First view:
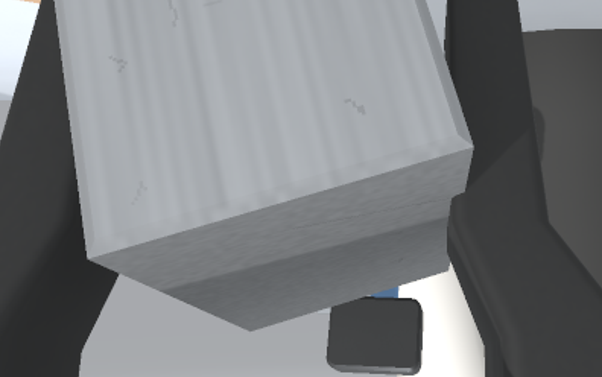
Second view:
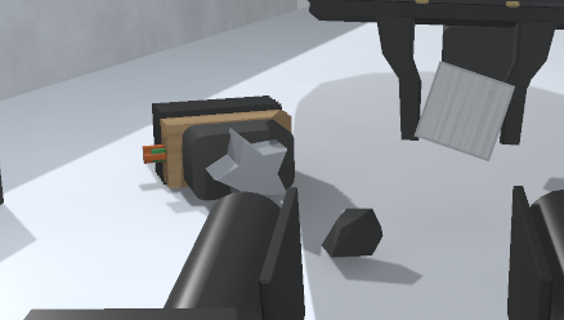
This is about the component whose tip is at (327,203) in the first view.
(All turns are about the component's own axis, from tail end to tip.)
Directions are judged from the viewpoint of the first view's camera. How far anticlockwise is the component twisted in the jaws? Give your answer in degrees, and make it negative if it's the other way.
16
